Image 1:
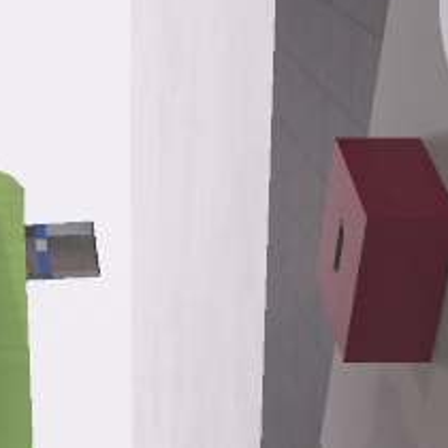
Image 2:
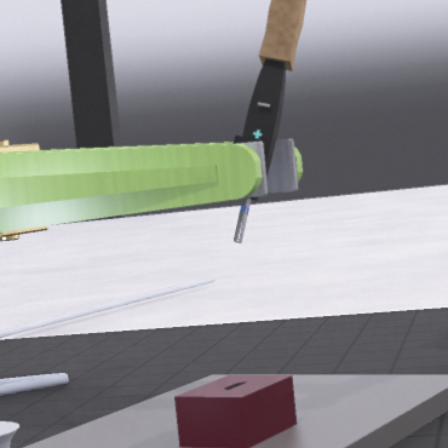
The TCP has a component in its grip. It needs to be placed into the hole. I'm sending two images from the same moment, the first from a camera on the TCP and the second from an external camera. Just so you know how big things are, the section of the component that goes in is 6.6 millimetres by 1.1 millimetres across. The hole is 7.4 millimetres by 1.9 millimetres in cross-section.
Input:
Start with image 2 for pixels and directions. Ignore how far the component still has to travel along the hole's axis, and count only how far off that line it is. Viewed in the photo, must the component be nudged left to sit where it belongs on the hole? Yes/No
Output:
Yes
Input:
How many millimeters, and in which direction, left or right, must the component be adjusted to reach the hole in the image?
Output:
3.2 mm, left
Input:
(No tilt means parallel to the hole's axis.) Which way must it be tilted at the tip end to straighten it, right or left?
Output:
right
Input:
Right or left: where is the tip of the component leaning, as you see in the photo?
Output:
left
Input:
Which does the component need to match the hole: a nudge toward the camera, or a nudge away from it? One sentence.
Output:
It needs a nudge toward the camera.
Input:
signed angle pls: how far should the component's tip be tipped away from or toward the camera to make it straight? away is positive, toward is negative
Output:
+6°
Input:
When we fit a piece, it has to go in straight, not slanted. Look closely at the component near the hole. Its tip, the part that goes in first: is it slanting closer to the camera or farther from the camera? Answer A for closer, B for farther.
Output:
A
